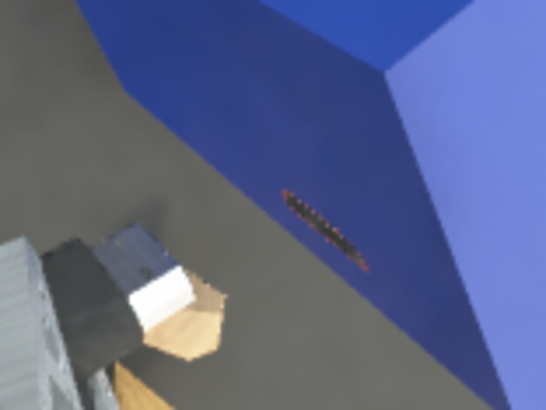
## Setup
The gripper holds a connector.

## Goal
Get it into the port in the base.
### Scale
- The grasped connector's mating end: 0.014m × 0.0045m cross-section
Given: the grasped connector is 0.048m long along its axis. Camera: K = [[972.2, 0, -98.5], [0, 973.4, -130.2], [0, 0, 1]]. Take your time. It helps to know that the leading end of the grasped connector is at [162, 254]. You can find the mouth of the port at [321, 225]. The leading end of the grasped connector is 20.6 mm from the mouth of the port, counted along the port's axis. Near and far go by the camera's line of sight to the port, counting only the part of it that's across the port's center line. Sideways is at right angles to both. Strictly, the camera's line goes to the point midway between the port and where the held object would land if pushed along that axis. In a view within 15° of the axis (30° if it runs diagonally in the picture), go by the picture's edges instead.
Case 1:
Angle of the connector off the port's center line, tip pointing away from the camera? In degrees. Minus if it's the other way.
+9
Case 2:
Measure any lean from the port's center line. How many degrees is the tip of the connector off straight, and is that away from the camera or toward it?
9°, away from the camera
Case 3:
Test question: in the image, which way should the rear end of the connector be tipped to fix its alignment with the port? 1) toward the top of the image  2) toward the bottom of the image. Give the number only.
2
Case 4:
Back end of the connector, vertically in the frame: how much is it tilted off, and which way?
7°, up
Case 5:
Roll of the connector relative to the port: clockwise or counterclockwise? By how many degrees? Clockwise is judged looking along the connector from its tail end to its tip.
1° clockwise
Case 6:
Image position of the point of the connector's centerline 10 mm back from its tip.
[103, 290]
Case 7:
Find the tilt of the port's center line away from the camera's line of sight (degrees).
76
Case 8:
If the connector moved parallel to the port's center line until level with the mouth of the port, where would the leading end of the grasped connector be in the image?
[273, 165]
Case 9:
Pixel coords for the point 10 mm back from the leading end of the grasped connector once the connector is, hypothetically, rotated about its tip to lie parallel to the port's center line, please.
[107, 298]
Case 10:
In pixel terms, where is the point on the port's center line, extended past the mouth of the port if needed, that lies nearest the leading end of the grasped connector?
[209, 317]
